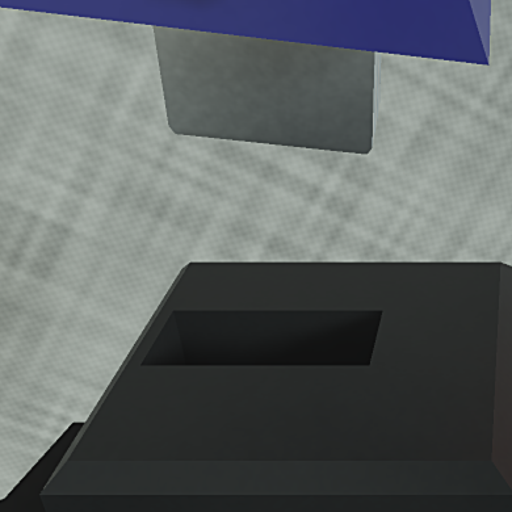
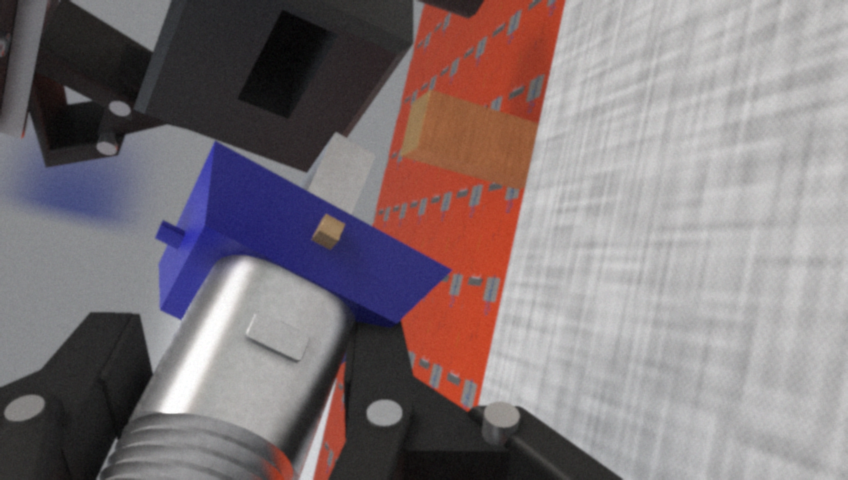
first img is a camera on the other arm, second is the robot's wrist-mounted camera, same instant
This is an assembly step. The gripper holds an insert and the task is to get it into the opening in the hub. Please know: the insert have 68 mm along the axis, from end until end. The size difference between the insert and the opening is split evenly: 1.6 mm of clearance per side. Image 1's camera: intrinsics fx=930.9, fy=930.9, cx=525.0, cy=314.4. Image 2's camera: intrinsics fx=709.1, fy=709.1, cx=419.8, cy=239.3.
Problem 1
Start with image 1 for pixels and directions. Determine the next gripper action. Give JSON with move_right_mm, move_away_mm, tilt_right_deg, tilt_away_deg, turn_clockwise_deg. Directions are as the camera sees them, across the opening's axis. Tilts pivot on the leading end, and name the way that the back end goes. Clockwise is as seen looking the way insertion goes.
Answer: {"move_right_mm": -5.2, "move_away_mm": -12.0, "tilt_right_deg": -4, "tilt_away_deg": 15, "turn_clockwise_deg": 1}
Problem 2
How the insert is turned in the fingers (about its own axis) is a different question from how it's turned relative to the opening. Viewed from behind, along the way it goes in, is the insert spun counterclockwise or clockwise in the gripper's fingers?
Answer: clockwise
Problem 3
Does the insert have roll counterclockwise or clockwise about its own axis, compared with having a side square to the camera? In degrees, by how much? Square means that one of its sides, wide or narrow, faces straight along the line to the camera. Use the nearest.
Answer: Clockwise, 12 deg
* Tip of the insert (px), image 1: (278, 124)
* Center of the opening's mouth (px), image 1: (267, 336)
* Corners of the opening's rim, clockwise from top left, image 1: (173, 310), (382, 310), (369, 365), (140, 365)
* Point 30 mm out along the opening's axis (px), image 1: (222, 87)
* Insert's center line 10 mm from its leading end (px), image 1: (274, 47)
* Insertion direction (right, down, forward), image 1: [0.00, 0.84, 0.54]
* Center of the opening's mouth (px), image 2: (285, 68)
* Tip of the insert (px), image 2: (333, 172)
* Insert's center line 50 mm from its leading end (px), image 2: (227, 408)
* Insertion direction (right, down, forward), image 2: [0.00, -0.80, 0.60]
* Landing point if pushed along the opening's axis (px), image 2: (340, 97)
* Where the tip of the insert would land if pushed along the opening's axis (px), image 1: (301, 280)
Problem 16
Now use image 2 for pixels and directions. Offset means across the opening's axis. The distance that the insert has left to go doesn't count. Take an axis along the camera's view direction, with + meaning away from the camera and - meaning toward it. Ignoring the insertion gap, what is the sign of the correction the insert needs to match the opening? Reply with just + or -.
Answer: -
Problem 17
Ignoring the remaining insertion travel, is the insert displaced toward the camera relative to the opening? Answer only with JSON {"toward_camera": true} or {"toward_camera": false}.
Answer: {"toward_camera": false}
